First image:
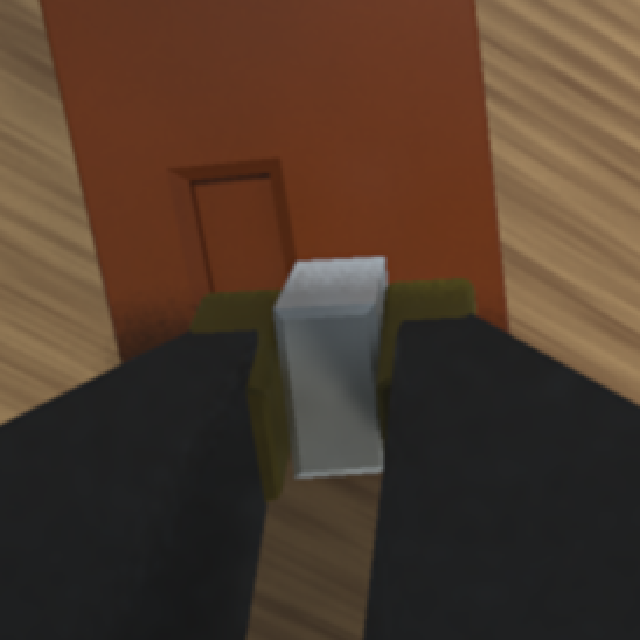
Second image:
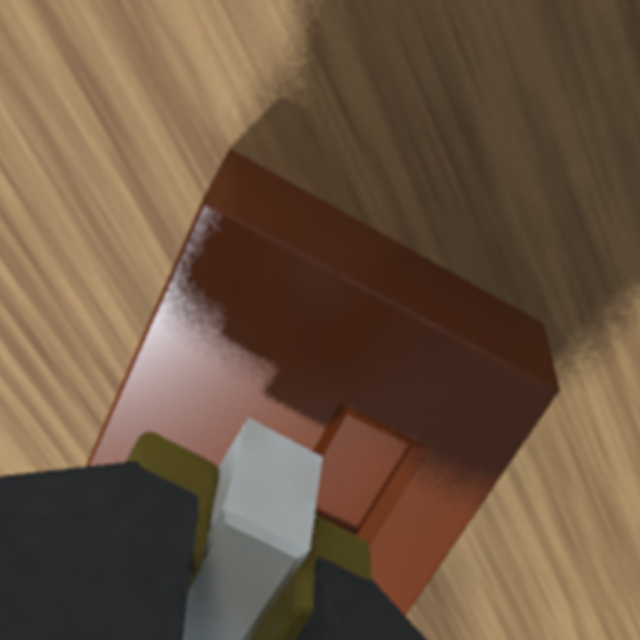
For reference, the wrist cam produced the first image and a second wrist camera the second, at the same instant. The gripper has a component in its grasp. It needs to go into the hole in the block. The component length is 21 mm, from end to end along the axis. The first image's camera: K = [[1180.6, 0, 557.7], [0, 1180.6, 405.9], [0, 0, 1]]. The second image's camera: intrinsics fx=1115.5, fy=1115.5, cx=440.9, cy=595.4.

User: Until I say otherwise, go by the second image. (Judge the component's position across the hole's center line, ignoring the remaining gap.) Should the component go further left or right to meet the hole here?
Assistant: right
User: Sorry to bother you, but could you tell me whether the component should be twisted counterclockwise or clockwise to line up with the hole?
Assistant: Counterclockwise
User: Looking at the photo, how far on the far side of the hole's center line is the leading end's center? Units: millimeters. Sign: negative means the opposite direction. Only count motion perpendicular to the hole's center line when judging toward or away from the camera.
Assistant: -10.5
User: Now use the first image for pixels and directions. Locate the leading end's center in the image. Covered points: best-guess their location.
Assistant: (349, 332)
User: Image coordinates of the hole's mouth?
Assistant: (238, 249)
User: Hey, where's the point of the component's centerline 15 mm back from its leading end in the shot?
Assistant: (338, 374)
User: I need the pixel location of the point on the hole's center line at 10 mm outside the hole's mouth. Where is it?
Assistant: (225, 267)
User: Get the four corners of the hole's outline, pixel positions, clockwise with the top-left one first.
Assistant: (185, 183), (266, 175), (290, 312), (212, 321)
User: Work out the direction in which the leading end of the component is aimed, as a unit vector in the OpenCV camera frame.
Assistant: [-0.09, -0.34, 0.94]
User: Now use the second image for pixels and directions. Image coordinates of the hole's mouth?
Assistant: (349, 487)
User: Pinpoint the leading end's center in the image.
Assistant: (251, 490)
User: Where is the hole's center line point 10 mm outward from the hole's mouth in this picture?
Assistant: (346, 525)
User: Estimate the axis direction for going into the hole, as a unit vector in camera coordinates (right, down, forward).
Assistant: [-0.02, -0.58, 0.81]
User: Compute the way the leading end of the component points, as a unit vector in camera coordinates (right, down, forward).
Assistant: [-0.02, -0.58, 0.81]
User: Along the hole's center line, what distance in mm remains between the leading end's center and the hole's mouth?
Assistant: 22.6 mm
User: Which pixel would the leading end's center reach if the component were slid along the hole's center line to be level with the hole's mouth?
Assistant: (271, 405)
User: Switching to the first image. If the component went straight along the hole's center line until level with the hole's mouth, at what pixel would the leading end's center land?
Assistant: (362, 284)
